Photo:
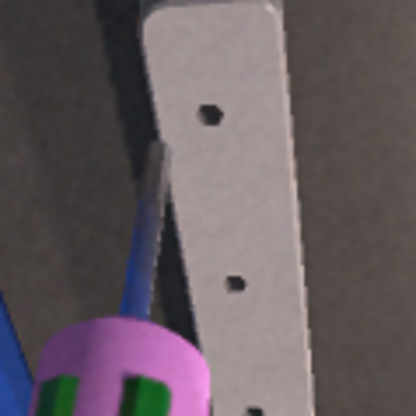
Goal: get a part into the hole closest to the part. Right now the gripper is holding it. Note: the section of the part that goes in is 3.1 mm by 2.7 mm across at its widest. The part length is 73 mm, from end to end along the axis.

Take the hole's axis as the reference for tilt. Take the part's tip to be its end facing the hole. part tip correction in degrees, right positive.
-3

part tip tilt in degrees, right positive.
3

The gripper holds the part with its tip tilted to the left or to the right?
The tip is tilted to the right.

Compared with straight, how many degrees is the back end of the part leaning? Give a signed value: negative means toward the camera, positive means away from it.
+3°

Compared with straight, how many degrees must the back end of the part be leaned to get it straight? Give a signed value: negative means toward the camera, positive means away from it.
-3°

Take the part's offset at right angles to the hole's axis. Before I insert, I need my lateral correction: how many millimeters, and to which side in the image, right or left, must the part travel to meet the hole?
6 mm, right

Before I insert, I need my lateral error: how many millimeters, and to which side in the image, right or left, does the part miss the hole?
6 mm, left

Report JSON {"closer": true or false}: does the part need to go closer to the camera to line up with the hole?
{"closer": false}

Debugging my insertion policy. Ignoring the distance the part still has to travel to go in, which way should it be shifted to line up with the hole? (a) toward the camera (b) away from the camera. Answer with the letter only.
b
